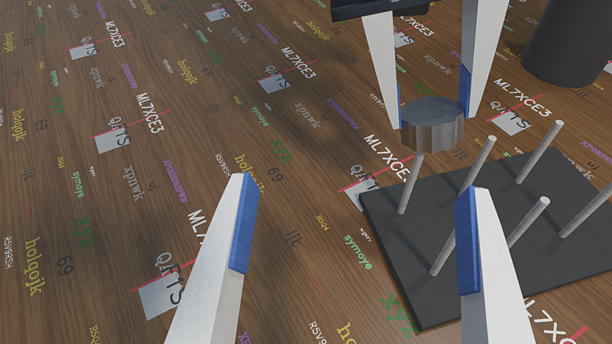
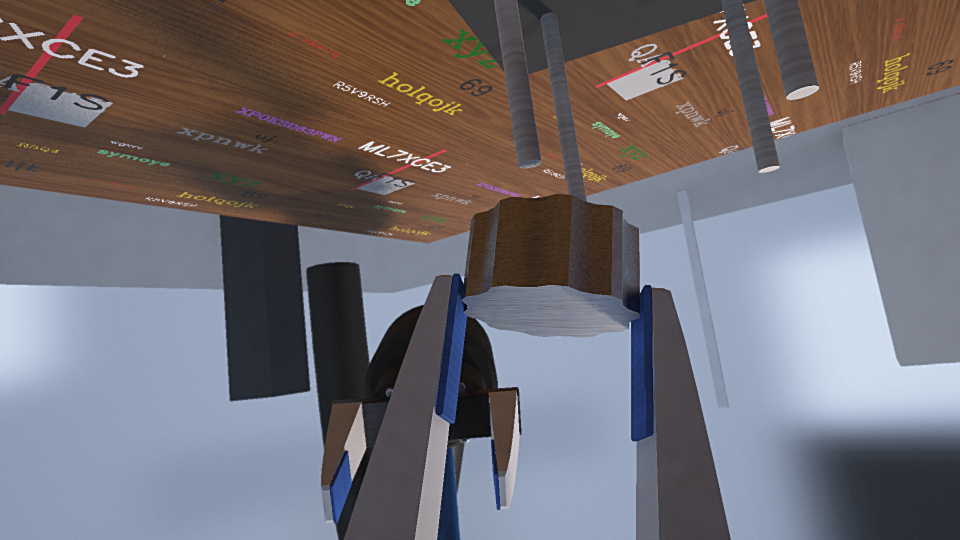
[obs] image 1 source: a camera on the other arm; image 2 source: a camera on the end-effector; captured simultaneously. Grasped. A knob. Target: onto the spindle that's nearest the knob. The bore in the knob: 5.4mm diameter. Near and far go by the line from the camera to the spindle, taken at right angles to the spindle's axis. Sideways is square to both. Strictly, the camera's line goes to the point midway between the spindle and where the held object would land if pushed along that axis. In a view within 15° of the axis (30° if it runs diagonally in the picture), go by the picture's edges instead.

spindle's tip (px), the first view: [420, 154]
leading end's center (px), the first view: [430, 136]
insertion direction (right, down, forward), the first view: [0.01, 0.63, 0.77]
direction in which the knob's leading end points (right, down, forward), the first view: [0.21, 0.78, 0.59]
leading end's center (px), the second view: [552, 235]
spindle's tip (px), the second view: [529, 164]
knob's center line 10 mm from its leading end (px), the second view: [549, 280]
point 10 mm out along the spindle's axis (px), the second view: [536, 209]
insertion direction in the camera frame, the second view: [-0.13, -0.98, 0.15]
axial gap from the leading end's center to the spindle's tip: 16.0 mm
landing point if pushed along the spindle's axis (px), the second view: [541, 162]
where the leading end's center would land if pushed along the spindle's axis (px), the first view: [424, 154]
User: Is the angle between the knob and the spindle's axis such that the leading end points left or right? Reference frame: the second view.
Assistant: right
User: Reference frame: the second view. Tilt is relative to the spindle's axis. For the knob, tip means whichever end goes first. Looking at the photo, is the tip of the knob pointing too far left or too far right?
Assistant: It's pointing too far right.
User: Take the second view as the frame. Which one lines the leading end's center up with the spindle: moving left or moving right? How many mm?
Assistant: 2.4 mm left
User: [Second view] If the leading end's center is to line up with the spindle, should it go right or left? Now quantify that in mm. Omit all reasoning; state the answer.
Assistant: 2.4 mm left
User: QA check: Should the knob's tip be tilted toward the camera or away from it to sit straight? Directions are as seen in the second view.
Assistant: The tip should be tilted 14° toward the camera.
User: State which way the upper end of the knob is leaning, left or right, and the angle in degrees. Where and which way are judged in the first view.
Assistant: Left, 16 degrees
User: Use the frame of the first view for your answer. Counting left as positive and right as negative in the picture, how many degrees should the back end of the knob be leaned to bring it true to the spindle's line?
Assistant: -16°
